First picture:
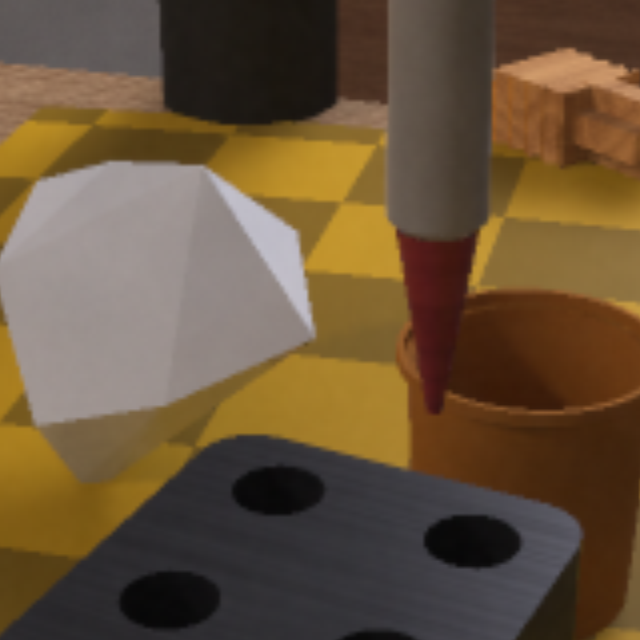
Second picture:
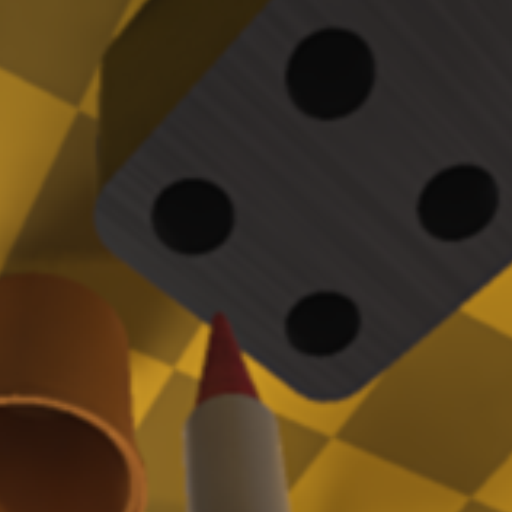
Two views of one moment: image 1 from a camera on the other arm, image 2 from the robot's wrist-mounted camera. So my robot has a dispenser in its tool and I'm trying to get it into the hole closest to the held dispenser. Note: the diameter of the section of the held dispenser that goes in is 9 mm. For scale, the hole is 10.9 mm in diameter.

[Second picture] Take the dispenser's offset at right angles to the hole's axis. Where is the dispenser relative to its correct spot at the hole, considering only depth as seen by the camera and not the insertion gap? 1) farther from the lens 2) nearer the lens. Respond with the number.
1

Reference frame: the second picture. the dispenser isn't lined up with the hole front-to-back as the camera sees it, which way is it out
back, away from the camera

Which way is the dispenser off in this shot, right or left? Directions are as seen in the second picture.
It's off to the right.
